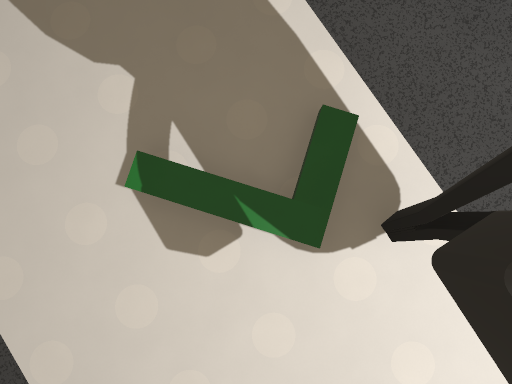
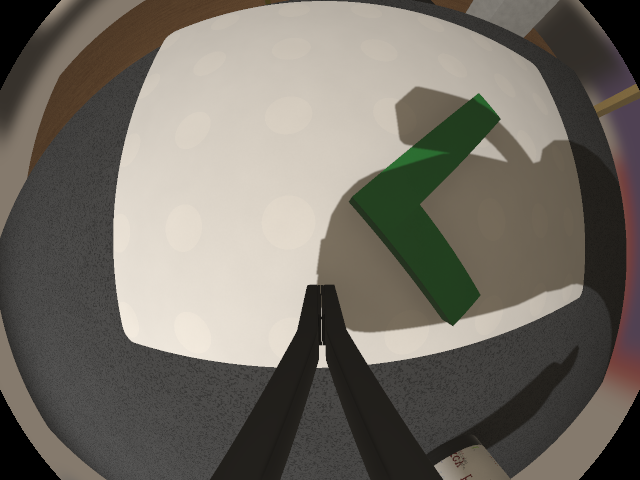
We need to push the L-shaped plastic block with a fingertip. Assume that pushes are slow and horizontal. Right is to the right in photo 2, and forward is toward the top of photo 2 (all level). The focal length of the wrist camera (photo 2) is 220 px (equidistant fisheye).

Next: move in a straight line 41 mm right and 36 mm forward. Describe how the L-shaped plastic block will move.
It slides along with almost no turn.

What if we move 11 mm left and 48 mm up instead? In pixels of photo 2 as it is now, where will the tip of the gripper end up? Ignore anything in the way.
[277, 348]

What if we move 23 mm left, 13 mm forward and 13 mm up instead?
[262, 275]

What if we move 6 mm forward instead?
[321, 288]

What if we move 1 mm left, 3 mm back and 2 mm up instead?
[318, 308]
